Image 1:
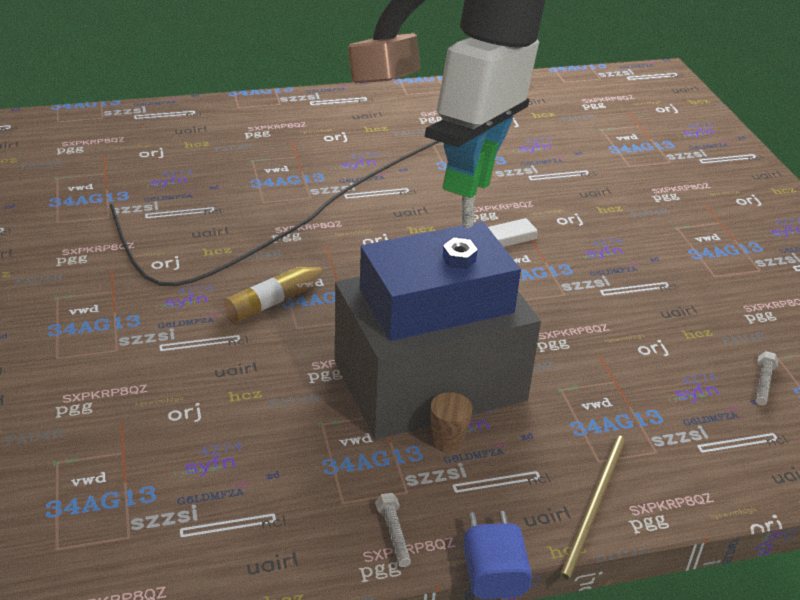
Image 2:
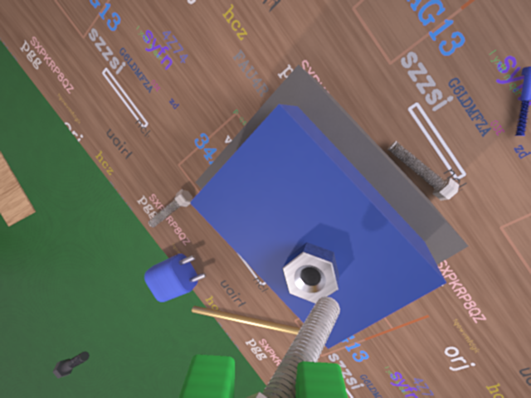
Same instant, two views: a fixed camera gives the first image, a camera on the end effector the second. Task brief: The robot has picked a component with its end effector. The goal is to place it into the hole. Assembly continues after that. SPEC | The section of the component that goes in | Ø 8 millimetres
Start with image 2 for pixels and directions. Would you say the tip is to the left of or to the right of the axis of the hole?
Right

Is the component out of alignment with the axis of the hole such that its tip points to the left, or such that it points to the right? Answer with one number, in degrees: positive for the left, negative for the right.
-12

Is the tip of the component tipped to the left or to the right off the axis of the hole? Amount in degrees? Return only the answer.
Right, 12°
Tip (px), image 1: (467, 223)
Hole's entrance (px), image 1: (460, 247)
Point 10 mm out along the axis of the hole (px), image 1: (461, 234)
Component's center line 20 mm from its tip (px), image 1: (468, 201)
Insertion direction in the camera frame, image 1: [-0.04, 0.78, 0.62]
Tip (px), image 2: (328, 306)
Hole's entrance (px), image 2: (309, 279)
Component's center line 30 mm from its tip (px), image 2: (292, 375)
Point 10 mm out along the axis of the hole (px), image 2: (305, 294)
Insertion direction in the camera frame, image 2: [0.28, -0.28, 0.92]
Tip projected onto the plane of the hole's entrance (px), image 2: (331, 284)
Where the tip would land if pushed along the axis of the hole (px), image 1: (465, 241)

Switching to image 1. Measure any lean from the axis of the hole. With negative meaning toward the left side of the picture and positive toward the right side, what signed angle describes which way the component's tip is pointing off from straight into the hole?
+4°

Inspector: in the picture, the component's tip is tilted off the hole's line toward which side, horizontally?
Right
